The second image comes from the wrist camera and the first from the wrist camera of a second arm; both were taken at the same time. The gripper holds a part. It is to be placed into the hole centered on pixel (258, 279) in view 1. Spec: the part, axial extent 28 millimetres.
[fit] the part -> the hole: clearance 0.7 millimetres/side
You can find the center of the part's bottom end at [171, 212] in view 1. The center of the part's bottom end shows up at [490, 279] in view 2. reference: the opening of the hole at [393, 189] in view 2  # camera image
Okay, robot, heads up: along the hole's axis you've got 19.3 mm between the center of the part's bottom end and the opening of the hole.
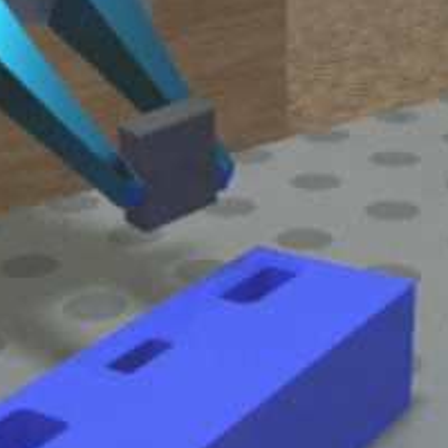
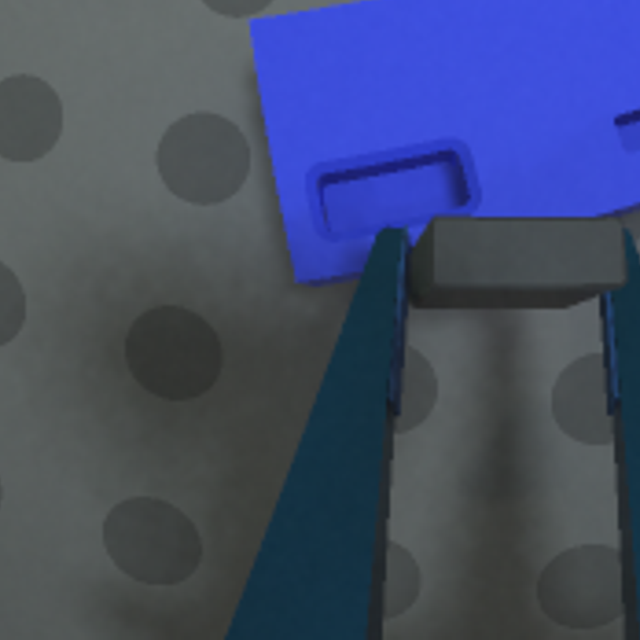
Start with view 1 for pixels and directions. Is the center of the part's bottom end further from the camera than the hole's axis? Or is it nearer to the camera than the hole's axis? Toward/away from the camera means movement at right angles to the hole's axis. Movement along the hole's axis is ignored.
further
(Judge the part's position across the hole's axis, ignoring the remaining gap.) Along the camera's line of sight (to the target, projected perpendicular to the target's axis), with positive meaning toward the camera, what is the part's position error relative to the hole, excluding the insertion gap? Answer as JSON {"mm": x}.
{"mm": -3.0}
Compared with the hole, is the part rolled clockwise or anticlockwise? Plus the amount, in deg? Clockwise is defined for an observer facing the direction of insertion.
clockwise, 15 deg
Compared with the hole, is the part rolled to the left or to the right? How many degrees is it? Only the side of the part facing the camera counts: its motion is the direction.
left, 15 deg
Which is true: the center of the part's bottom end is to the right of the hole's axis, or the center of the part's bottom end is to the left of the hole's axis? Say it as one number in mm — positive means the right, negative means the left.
-22.8
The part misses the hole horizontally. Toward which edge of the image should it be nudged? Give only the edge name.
right
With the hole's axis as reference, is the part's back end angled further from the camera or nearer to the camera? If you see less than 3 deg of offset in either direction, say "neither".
nearer
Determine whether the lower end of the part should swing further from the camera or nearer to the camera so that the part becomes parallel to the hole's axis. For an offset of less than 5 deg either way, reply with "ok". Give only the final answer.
nearer
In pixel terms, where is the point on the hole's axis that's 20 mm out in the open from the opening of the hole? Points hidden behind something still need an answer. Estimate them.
[256, 211]
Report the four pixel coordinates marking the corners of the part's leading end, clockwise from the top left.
[125, 222], [195, 192], [216, 203], [146, 233]
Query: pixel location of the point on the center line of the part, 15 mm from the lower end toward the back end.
[169, 161]
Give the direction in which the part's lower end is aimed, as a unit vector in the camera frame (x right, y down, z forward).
[0.03, 0.84, 0.54]
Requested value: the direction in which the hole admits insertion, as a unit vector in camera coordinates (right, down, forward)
[0.03, 0.90, 0.43]
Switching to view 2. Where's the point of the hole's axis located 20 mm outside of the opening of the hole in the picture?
[392, 173]
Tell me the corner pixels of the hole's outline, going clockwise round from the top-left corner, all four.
[313, 173], [458, 145], [473, 203], [326, 233]
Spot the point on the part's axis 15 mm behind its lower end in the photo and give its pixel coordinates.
[509, 267]
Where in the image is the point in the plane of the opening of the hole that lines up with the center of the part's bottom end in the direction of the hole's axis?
[479, 283]
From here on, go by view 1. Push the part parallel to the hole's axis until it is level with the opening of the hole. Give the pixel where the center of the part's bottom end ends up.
[175, 278]
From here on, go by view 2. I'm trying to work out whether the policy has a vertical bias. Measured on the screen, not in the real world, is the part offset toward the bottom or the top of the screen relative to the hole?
Bottom
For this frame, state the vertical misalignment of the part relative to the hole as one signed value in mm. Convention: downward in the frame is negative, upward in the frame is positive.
-17.0 mm
